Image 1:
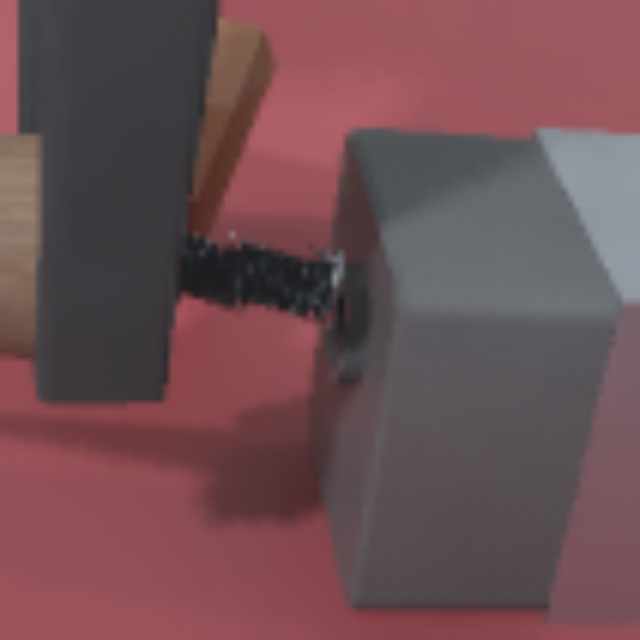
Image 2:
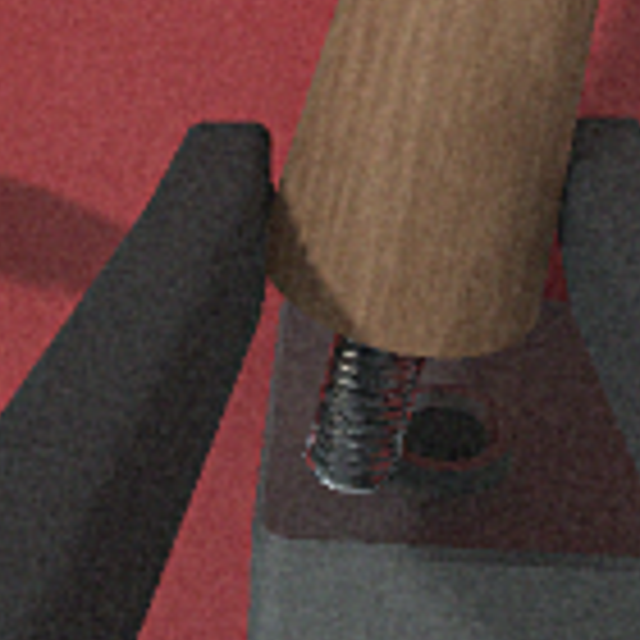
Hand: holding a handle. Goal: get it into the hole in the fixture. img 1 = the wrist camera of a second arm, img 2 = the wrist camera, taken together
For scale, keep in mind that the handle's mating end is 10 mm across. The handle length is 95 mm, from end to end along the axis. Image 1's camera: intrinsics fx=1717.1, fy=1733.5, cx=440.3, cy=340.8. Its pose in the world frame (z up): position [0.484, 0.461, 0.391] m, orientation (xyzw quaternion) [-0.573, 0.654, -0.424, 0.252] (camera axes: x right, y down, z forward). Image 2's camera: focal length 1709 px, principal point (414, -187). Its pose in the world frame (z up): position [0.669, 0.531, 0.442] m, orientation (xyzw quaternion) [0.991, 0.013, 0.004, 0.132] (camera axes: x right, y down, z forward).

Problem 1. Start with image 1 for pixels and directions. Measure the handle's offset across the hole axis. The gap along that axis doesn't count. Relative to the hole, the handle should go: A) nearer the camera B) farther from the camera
B
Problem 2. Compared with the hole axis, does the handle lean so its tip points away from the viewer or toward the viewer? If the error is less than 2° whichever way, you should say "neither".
Toward
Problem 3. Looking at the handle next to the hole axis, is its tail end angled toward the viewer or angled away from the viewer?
Away
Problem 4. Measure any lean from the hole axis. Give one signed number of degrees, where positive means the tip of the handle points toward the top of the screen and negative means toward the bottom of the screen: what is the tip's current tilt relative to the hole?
-5
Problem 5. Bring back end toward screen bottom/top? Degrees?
Toward screen bottom, 5°
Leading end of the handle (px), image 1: (336, 288)
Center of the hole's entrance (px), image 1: (334, 323)
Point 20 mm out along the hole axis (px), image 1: (184, 318)
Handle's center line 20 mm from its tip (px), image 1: (177, 267)
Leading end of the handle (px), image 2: (348, 465)
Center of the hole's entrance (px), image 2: (444, 425)
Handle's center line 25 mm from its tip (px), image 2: (402, 261)
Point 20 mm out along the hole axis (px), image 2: (456, 268)
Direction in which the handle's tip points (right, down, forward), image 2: [-0.23, 0.94, 0.26]
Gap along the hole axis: 2.6 mm
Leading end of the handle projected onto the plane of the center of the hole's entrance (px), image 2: (347, 485)
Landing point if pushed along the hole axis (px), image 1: (356, 289)
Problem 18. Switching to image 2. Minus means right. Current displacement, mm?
10.1 mm
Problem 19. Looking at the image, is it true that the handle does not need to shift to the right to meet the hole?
No
